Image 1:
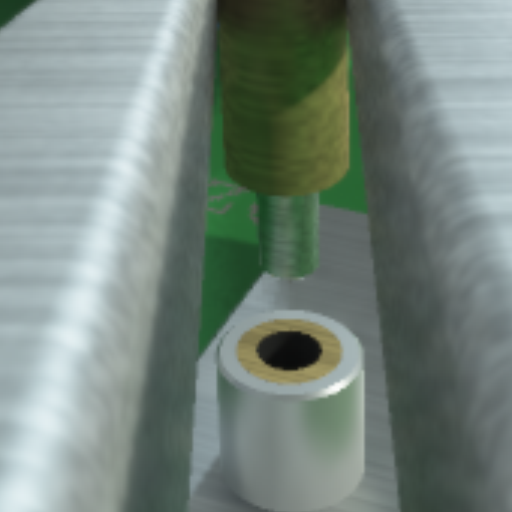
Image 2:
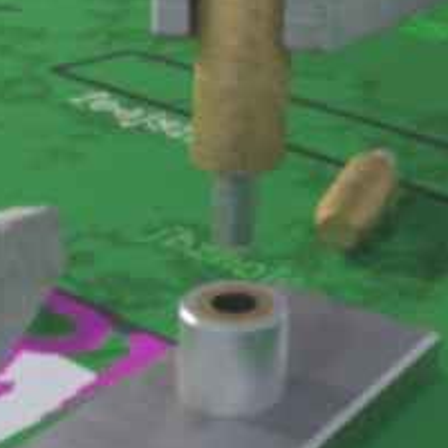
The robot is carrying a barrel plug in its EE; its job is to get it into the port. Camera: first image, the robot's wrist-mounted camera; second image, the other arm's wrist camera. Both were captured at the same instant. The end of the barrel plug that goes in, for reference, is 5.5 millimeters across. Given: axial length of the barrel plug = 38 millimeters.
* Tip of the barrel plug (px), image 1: (289, 268)
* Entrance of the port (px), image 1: (289, 350)
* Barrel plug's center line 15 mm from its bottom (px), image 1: (285, 121)
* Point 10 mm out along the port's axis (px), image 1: (286, 253)
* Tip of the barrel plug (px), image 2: (233, 246)
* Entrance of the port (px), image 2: (234, 303)
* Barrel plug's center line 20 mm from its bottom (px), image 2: (242, 87)
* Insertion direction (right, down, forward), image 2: [-0.09, 0.94, 0.32]
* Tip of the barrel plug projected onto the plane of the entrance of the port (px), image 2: (231, 305)
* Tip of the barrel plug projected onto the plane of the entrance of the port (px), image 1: (291, 346)
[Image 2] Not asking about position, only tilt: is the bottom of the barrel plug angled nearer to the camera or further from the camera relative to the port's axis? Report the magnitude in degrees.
3° nearer
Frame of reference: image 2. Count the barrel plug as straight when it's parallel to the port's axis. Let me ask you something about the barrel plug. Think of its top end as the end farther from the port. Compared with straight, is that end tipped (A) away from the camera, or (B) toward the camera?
A
